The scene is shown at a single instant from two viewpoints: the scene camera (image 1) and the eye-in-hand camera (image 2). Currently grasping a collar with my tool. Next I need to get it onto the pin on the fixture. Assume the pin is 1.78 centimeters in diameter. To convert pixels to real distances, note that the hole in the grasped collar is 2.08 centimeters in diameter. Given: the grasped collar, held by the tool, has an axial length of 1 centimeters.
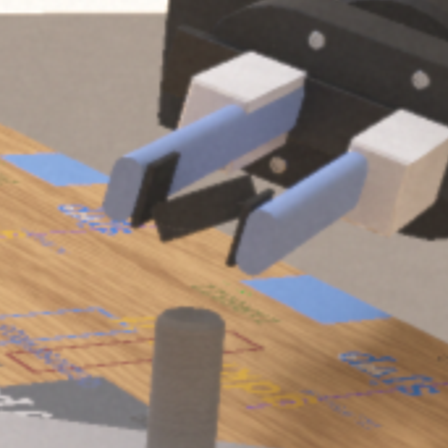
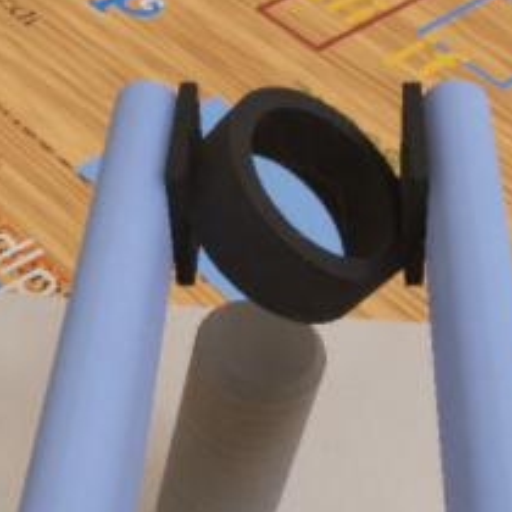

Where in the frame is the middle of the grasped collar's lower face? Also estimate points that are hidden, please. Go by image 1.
(212, 226)
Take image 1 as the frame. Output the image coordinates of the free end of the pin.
(191, 314)
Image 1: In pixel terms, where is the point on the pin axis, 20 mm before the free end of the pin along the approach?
(197, 238)
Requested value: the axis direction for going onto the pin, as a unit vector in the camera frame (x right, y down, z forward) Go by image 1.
[-0.10, 0.98, 0.16]
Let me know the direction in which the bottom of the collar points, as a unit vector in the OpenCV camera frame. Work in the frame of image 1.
[0.32, 0.95, 0.01]
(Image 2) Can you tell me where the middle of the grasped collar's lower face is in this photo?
(275, 225)
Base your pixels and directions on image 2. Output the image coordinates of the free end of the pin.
(263, 341)
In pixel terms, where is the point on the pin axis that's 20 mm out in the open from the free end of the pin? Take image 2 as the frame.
(294, 234)
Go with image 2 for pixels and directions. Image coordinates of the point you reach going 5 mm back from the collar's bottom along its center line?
(300, 202)
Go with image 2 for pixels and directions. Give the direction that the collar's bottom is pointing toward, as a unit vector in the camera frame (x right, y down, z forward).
[-0.60, 0.58, 0.55]
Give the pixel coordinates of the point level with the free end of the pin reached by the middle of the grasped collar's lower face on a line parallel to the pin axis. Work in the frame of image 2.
(240, 351)
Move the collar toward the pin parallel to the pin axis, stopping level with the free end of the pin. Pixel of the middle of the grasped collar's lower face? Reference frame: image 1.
(205, 314)
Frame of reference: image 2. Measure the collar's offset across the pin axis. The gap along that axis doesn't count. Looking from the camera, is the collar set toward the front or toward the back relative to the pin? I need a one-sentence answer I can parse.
It is set toward the front.
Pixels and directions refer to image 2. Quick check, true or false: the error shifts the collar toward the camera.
True
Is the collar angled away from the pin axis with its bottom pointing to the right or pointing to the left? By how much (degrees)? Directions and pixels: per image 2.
Left, 25°
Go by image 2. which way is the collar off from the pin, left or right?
left
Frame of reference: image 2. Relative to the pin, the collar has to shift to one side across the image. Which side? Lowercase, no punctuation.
right
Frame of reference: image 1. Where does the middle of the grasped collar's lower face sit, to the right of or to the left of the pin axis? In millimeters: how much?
Right, 3.5 mm
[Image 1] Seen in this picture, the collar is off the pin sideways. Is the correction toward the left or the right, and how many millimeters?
Toward the left, 3.5 mm
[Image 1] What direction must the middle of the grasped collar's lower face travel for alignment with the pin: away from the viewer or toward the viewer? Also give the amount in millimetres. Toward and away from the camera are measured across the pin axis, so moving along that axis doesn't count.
Toward, 1.2 mm
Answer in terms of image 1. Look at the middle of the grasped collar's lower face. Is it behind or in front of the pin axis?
Behind
